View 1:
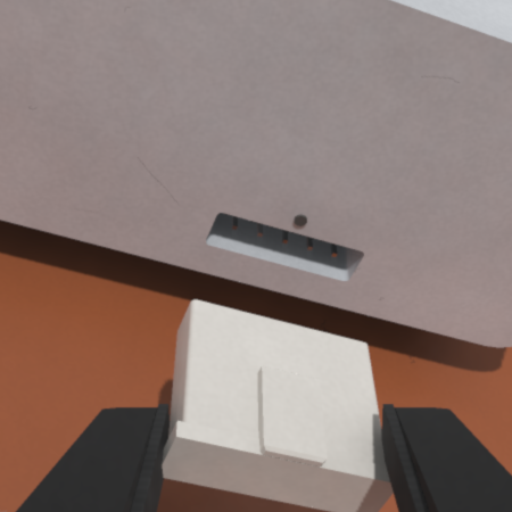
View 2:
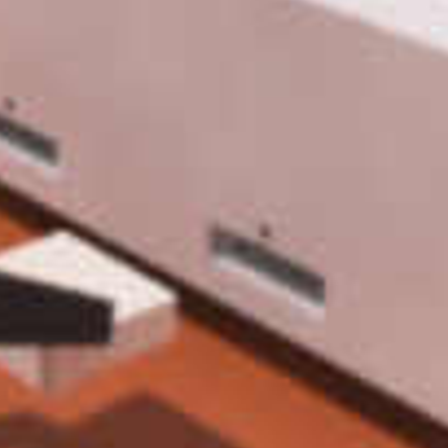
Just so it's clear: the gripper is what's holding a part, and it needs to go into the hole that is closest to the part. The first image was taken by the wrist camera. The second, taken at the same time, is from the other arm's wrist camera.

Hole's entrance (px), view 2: (265, 269)

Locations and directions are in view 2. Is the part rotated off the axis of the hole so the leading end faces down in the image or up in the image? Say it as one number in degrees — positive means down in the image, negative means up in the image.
2
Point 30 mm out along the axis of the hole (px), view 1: (290, 408)

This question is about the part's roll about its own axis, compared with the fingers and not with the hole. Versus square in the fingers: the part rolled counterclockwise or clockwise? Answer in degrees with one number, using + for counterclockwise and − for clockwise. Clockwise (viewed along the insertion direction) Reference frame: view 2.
-21
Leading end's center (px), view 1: (273, 337)

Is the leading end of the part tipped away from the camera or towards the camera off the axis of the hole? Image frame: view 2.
Away

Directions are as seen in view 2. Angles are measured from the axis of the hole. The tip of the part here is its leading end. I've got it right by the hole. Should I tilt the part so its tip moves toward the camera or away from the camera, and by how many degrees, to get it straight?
Tip toward the camera, 2°
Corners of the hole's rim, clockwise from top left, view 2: (208, 219), (325, 278), (324, 320), (209, 260)

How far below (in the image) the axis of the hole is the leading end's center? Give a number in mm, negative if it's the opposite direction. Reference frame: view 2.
-7

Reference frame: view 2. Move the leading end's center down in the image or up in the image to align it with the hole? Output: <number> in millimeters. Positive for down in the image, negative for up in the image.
7
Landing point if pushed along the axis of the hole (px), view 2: (245, 227)
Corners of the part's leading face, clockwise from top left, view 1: (192, 296), (369, 342), (347, 374), (176, 332)
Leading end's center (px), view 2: (118, 283)
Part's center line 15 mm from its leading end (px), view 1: (277, 434)
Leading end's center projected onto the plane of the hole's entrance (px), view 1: (271, 216)
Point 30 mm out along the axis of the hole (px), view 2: (104, 345)
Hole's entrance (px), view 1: (285, 248)
